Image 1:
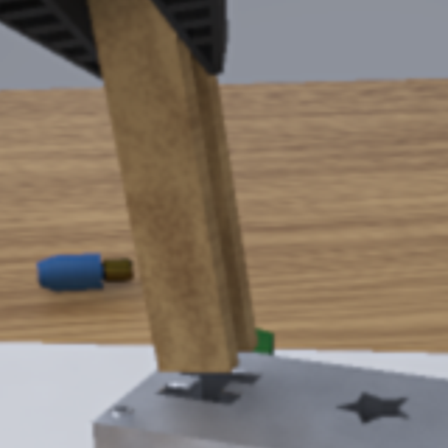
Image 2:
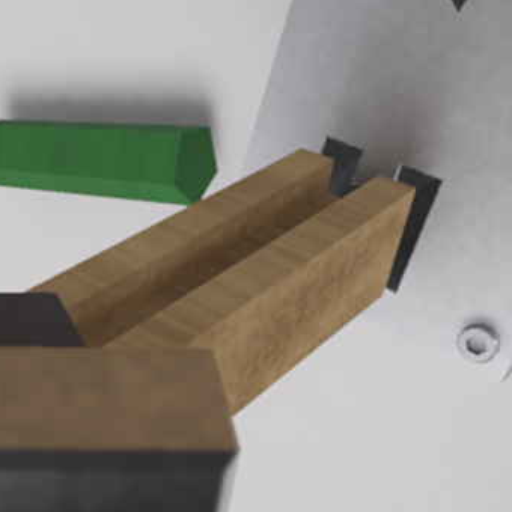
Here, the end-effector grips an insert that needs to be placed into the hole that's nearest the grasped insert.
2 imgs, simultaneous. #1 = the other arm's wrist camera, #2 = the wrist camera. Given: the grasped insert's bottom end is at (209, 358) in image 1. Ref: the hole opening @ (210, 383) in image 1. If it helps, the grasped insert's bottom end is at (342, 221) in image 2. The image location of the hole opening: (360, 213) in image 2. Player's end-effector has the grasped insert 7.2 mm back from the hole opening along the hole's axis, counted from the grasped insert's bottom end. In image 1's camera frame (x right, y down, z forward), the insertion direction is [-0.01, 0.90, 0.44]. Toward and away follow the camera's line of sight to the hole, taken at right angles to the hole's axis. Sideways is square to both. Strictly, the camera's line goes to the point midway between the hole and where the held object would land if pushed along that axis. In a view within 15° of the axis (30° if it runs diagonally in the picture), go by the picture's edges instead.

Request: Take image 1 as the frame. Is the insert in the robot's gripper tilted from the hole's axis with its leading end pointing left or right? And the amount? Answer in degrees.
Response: 7° right
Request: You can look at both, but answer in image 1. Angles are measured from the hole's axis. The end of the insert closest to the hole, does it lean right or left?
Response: It leans right.
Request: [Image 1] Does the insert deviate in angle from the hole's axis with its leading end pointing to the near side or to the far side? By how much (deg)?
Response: 3° to the near side
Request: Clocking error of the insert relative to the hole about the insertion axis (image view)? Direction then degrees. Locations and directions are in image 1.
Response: CCW 2 deg
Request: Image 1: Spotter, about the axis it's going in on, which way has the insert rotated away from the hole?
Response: Counterclockwise
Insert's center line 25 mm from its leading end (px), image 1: (193, 267)
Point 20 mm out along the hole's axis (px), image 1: (206, 312)
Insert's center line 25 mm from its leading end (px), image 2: (264, 272)
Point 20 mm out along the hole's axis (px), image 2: (307, 237)
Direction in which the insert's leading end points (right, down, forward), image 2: [0.70, -0.35, 0.63]
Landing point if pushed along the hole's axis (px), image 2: (360, 213)
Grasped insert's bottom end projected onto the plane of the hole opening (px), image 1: (210, 383)
